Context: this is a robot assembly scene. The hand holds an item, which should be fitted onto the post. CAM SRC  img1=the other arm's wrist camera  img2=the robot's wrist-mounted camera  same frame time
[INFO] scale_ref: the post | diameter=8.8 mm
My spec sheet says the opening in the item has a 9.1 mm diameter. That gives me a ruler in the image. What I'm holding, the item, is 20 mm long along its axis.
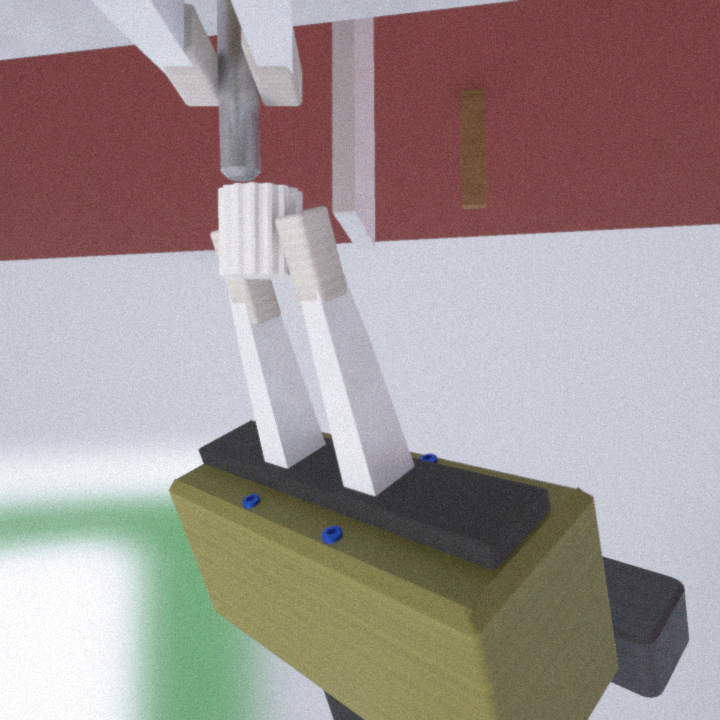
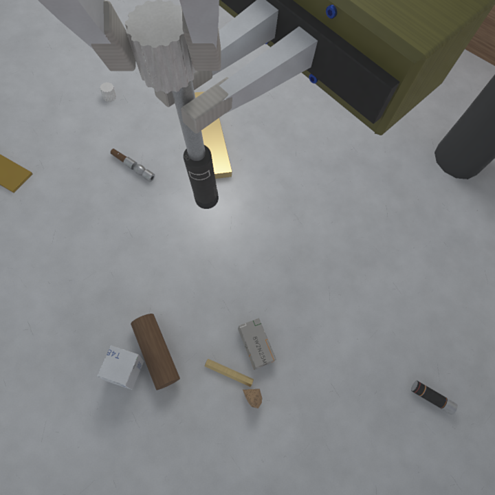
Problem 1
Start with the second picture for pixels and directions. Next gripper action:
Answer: Move the item 4 mm right and 6 mm away from the camera. Then push it straight on.
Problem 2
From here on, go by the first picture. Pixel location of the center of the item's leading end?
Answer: [260, 192]
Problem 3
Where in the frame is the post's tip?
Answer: [240, 178]
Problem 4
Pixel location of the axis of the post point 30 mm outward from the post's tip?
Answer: [243, 313]
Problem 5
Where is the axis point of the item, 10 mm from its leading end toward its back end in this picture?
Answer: [261, 235]
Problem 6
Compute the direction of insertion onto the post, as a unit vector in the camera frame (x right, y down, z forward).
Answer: [-0.01, -1.00, -0.08]
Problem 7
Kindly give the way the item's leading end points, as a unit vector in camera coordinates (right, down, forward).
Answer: [0.00, -1.00, -0.07]
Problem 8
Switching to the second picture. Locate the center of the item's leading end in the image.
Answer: [168, 70]
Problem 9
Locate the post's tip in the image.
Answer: [176, 59]
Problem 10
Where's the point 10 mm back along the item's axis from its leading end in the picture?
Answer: [162, 47]
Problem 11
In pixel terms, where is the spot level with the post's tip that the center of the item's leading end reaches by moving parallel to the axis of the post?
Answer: [169, 74]
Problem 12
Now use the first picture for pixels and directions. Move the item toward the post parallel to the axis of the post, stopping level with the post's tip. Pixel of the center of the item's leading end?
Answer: [260, 184]
